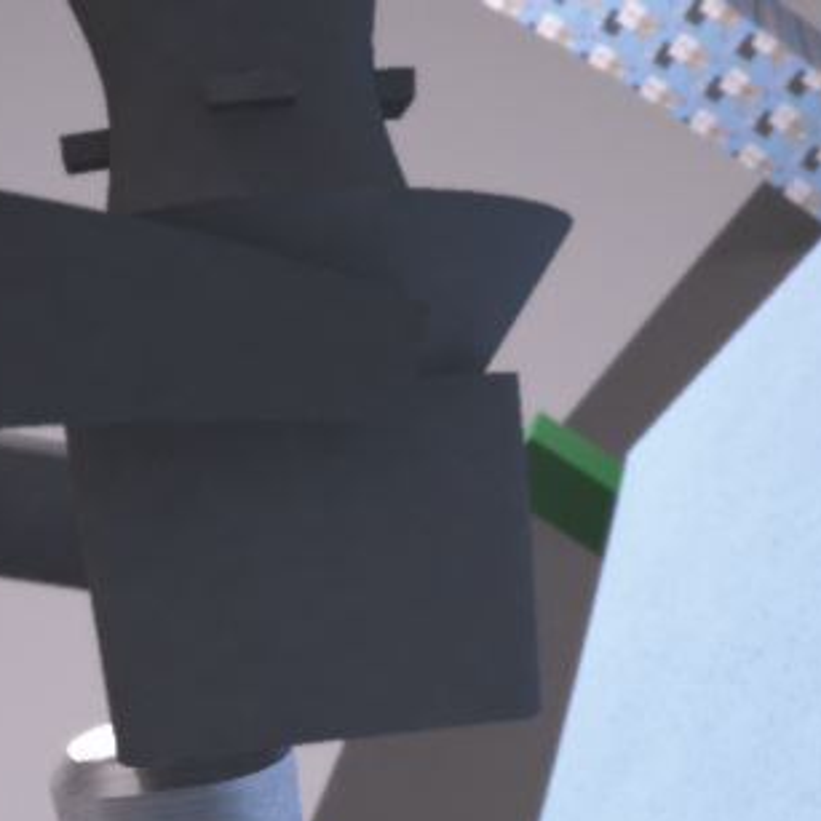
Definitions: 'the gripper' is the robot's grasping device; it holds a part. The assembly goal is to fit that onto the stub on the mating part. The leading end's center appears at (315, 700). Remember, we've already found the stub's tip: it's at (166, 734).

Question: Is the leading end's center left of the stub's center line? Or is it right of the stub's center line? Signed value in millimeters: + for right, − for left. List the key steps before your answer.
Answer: Leading end at (315, 700), stub at (166, 734)
Gap along the axis ≈ 1.2 mm
Pushed straight on, it lands at (316, 714)
Its miss has a component of 152.0 px right
Scale that way ≈ 12.48 px/mm
Offset = 152.0 / 12.48 = 12.2 mm
Answer: +12.2

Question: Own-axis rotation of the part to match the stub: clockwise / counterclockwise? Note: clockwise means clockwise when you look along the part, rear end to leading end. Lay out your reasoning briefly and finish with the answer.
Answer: Across its leading end, its midline runs from (125, 726) to (500, 680)
Matched to the stub, that would run from (125, 724) to (502, 681)
So it's rolled about 2° counterclockwise
Answer: clockwise

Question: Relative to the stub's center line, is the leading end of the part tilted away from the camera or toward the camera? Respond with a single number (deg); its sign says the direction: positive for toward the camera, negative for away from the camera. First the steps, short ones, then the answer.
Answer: If it were straight, the part would be seen about 73° from end-on
It's seen about 76° from end-on
Its rear end leans 76 - 73 = 3° away from the camera, so its leading end points toward the camera
Answer: +3

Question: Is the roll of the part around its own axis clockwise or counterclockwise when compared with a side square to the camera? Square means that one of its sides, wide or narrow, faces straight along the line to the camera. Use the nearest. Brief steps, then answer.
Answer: Across its leading end, its midline runs from (125, 726) to (500, 680)
Square to the camera, that would run from (126, 722) to (504, 683)
So it's rolled about 5° counterclockwise
Answer: counterclockwise

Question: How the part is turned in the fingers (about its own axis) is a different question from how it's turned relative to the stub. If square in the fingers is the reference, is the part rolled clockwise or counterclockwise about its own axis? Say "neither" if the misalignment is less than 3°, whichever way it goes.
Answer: neither
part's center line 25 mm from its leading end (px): (279, 388)
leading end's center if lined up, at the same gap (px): (164, 720)
